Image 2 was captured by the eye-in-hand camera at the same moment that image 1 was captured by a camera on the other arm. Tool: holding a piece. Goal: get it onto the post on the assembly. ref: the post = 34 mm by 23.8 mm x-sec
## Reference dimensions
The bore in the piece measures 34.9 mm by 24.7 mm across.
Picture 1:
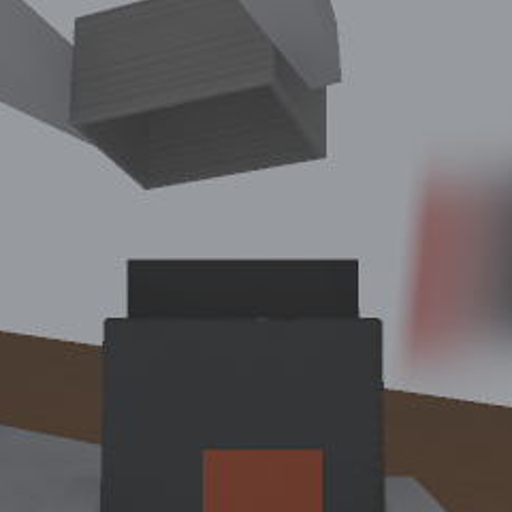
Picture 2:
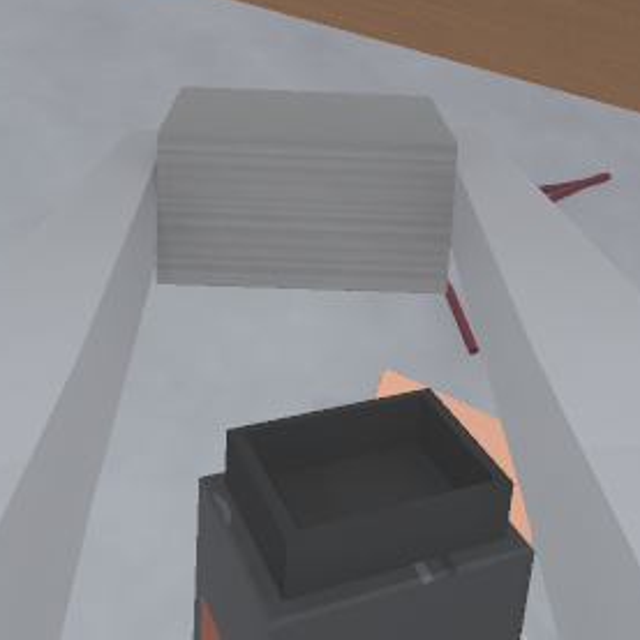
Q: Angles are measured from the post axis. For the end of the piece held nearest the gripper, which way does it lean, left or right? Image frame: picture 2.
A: left
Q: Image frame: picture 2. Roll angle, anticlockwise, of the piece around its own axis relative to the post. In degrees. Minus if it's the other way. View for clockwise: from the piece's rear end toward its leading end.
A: -23
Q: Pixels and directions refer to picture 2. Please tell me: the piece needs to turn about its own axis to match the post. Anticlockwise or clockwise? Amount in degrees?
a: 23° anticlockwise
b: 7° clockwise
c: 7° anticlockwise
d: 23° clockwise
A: a
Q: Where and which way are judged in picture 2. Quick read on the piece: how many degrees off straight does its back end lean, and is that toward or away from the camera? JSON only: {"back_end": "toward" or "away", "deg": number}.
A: {"back_end": "away", "deg": 5}
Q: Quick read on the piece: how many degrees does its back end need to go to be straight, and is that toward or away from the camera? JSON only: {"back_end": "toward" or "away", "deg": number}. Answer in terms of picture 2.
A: {"back_end": "toward", "deg": 5}
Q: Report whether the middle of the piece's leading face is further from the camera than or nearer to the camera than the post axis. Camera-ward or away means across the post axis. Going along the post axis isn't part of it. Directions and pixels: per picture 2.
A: further
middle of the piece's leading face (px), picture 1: [201, 142]
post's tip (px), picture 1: [242, 280]
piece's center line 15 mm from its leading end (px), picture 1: [203, 64]
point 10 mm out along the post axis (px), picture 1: [242, 219]
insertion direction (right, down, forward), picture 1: [0.00, 0.99, -0.10]
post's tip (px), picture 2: [366, 455]
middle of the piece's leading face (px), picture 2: [301, 250]
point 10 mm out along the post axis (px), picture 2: [372, 395]
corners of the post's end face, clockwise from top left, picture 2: [226, 429], [429, 387], [514, 483], [287, 542]
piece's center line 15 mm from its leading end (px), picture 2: [305, 148]
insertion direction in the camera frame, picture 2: [-0.07, 0.95, 0.31]
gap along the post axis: 28 mm
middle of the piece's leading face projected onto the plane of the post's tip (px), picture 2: [289, 418]
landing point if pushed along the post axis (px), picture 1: [200, 297]
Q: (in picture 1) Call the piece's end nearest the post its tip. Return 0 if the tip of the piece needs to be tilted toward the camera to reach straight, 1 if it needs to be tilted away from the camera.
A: 1
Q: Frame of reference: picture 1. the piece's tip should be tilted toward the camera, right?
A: no
